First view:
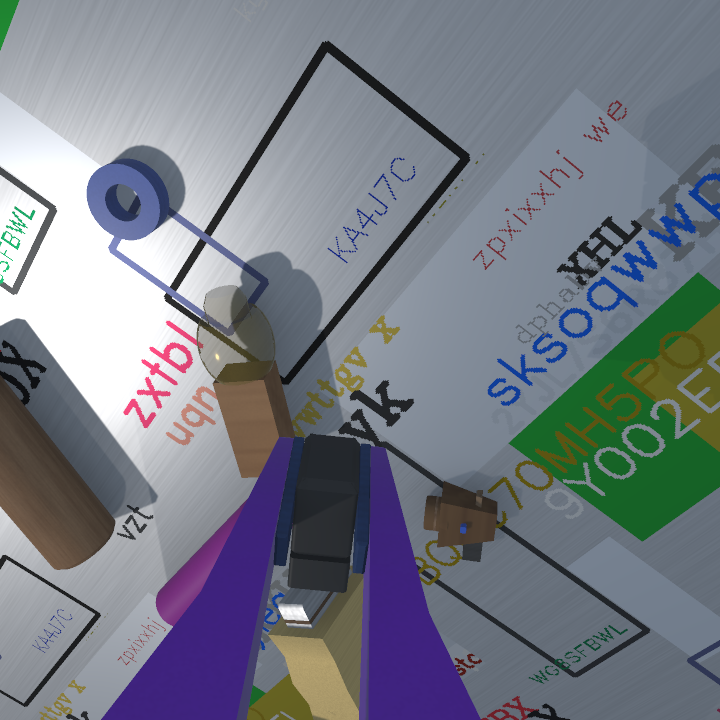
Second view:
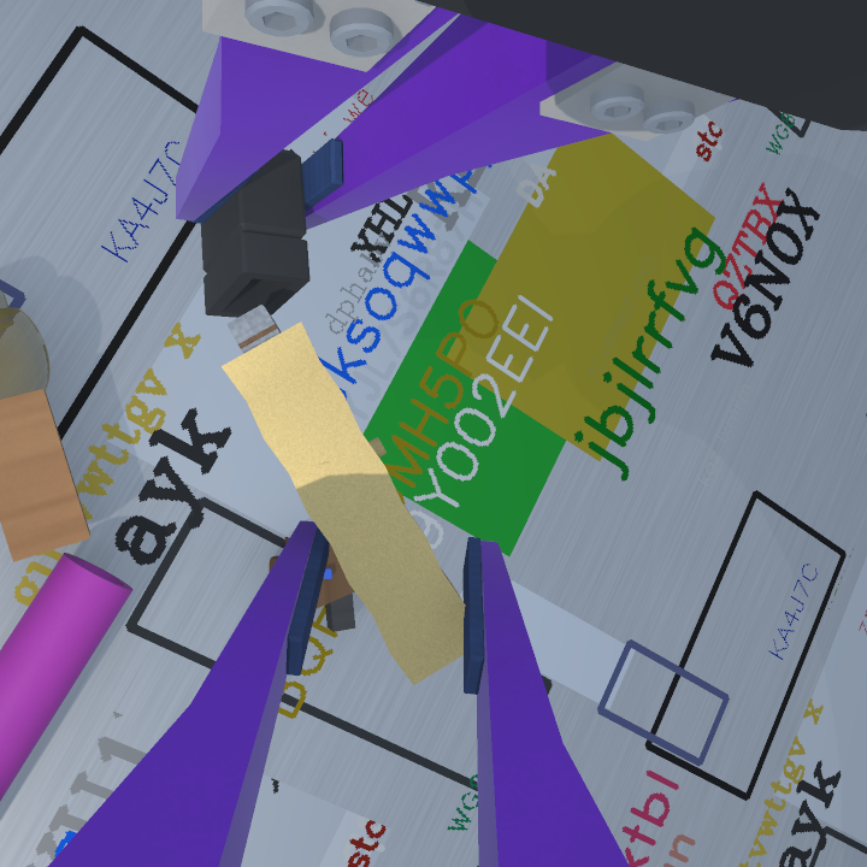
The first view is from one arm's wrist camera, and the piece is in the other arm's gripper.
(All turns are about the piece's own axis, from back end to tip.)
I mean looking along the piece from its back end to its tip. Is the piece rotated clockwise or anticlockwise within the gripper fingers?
clockwise
